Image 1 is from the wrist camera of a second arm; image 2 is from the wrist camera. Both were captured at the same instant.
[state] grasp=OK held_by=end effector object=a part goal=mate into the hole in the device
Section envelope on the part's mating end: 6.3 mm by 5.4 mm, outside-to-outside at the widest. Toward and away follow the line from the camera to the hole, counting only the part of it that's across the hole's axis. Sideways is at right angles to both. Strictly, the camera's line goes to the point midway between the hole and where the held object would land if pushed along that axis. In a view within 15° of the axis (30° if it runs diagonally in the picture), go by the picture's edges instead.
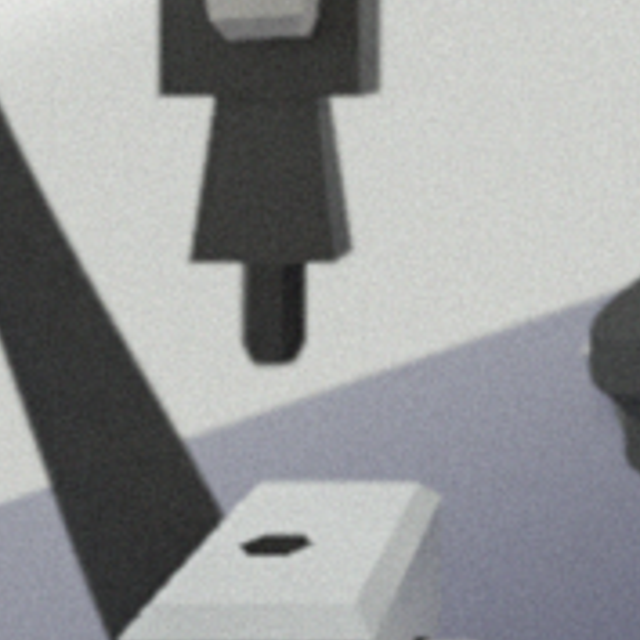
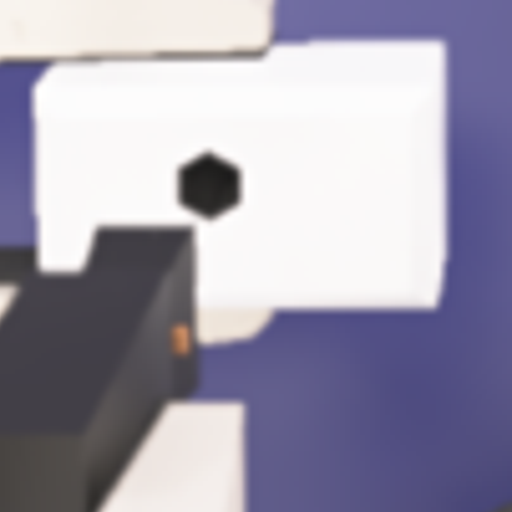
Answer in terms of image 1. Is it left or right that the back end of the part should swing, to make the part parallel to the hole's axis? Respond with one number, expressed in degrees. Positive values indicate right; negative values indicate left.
0
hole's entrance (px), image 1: [276, 544]
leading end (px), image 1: [273, 362]
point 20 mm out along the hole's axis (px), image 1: [275, 332]
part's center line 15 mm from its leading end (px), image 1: [273, 203]
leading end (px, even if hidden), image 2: [173, 255]
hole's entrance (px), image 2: [209, 186]
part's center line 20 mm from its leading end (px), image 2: [119, 360]
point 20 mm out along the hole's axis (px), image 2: [166, 271]
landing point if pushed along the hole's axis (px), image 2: [209, 184]
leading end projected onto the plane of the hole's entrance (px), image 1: [274, 544]
